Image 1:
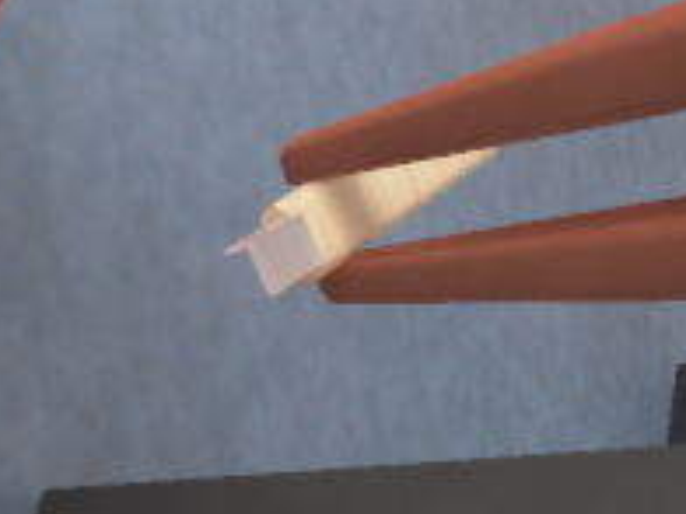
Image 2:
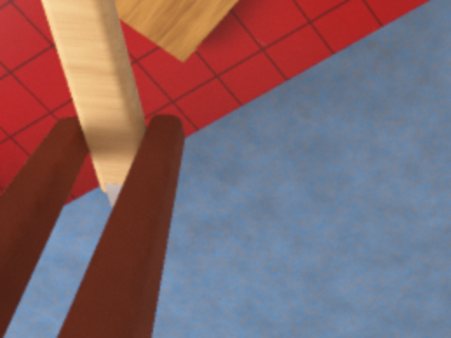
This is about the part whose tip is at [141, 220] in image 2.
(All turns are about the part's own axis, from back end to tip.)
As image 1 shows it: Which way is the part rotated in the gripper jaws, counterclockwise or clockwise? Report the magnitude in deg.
counterclockwise, 7.6°
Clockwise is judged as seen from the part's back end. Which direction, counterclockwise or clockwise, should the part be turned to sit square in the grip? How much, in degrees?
counterclockwise, 7.6°
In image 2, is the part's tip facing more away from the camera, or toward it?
away
